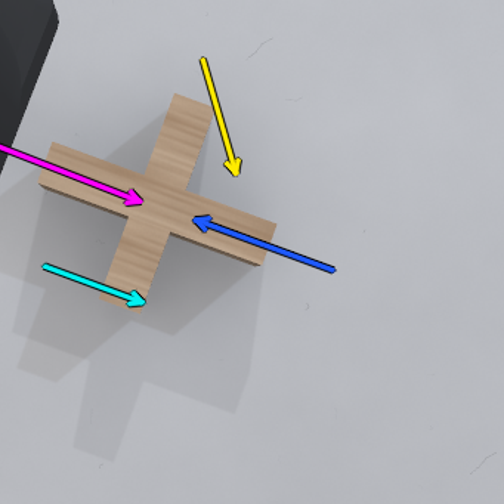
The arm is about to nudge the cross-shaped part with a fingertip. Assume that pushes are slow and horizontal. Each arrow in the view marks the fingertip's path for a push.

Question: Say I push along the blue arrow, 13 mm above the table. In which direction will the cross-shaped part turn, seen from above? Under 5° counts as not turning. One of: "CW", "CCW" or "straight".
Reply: straight
